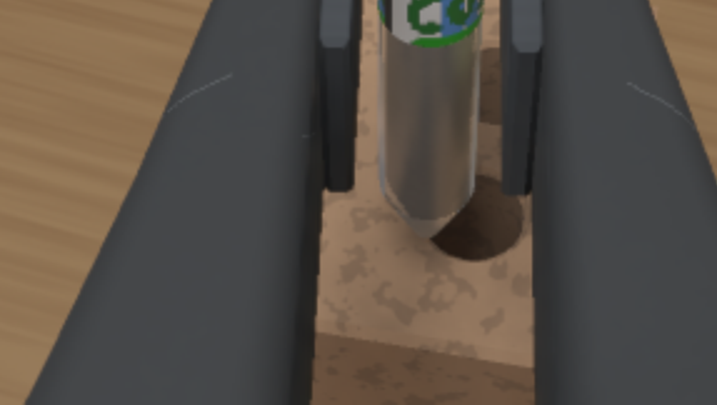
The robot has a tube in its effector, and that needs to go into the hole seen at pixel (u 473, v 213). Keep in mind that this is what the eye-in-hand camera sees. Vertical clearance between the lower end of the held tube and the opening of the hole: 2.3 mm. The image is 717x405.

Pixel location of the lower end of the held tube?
(426, 228)
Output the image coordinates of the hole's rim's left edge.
(422, 211)
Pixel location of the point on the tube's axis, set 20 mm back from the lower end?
(428, 93)
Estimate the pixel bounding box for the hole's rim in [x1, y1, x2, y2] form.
[422, 170, 524, 257]
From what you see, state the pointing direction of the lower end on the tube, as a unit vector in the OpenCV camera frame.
[-0.01, 0.74, 0.67]
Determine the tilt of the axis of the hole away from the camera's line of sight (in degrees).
34°
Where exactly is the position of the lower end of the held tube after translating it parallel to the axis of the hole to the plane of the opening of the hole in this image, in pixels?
(425, 242)
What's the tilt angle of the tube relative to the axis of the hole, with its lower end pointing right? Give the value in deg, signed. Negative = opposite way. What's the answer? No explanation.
0
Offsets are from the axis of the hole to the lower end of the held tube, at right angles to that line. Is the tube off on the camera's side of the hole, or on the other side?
the camera's side
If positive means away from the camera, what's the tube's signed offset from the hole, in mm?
-3.4 mm
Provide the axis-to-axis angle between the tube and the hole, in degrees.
0°
